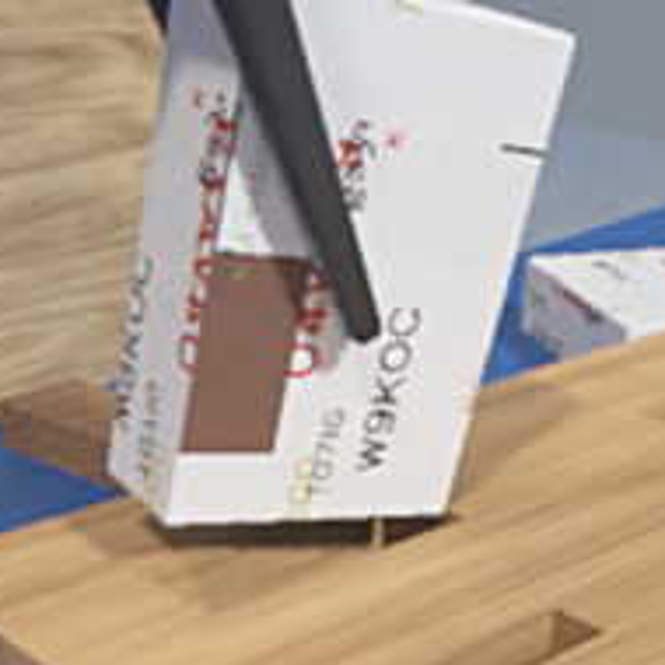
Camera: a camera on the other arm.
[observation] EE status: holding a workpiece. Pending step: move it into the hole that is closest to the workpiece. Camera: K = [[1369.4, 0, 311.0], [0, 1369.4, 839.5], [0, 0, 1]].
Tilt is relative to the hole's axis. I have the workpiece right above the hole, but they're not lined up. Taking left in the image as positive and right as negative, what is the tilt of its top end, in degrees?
-12°
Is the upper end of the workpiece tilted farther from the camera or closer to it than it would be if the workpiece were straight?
farther
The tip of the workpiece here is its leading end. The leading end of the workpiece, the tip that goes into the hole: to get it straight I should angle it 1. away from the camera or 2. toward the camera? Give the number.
1
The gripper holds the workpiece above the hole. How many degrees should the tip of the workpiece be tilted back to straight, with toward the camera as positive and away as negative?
-2°
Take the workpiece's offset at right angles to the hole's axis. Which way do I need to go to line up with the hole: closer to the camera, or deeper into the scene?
Closer to the camera.
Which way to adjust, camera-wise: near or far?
Near.
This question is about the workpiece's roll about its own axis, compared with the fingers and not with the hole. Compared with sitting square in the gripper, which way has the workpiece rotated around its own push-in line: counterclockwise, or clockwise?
It has rotated counterclockwise, by 12 degrees.
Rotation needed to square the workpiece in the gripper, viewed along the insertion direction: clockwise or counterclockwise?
Clockwise
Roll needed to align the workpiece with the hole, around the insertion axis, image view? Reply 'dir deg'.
ccw 8
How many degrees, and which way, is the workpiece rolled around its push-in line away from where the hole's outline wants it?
8° clockwise.
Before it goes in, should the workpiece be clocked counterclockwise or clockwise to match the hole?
counterclockwise
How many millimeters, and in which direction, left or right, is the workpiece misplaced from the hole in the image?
4.0 mm, left
